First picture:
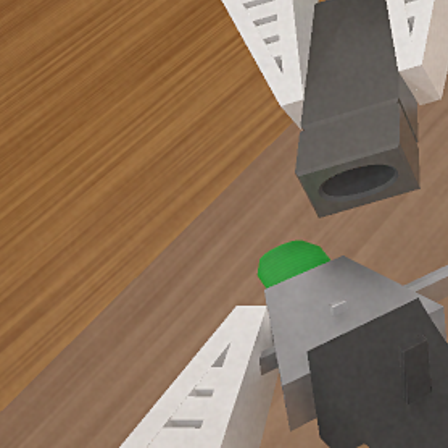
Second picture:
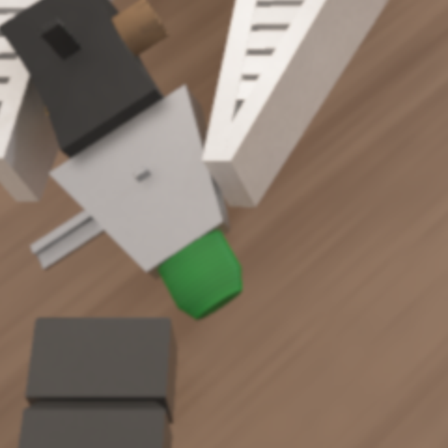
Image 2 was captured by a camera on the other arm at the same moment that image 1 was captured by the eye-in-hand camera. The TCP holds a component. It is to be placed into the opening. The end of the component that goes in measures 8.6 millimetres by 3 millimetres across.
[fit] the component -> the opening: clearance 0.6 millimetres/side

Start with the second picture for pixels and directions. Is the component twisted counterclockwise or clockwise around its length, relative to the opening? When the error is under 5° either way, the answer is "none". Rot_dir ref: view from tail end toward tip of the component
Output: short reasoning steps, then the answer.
Across its tip, its midline runs from (197, 319) to (241, 290)
Matched to the opening, that would run from (195, 317) to (242, 293)
So it's rolled about 16° clockwise
=> clockwise

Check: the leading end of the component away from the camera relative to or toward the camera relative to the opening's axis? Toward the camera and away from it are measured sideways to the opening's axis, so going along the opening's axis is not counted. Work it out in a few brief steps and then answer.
The second picture: tip at (219, 305), opening at (108, 330)
The first picture: tip at (282, 251), opening at (358, 183)
Let g be the gap along the axis, d the offset away from the second picture's camera, and s the offset to the right in the second picture
s ≈ 11.9 mm
In the second picture it looks 3.5 mm out along the axis: 0.93 g - 0.36 d + 0.02 s = 3.5
In the first picture it looks 8.6 mm out along the axis: 0.67 g + 0.65 d + 0.35 s = 8.6
Solving: g = 4.4 mm, d = 2.3 mm
=> away

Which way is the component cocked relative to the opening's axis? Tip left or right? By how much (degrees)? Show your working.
Tip at (219, 305)
30 mm back along its center line: (109, 108)
If it were straight, that would be at (228, 82)
The difference has a component of 116.6 px left
At about 7.98 px/mm, that's 116.6 / 7.98 = 14.6 mm
Its tail end leans asin(14.6 / 30) = 29° that way, so its tip points right
=> right, 29°

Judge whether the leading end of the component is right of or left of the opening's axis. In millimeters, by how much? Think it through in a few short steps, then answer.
Tip at (219, 305), opening at (108, 330)
Gap along the axis ≈ 4.4 mm
Pushed straight in, it lands at (217, 343)
Its miss has a component of 109.6 px right
Scale that way ≈ 9.22 px/mm
Offset = 109.6 / 9.22 = 11.9 mm
=> right, 11.9 mm

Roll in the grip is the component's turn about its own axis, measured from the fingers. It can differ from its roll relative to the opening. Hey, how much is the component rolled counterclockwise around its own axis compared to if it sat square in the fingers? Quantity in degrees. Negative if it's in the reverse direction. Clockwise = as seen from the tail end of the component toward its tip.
+2
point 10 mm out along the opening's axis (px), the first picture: (356, 239)
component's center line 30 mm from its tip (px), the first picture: (391, 395)
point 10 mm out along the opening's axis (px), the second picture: (117, 245)
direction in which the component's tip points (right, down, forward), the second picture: [0.49, 0.72, -0.50]
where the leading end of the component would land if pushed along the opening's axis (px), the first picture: (285, 226)

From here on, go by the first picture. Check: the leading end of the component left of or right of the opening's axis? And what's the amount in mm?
left, 9.0 mm

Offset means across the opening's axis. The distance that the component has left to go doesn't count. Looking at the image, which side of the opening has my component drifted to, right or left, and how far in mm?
Left, 9.0 mm
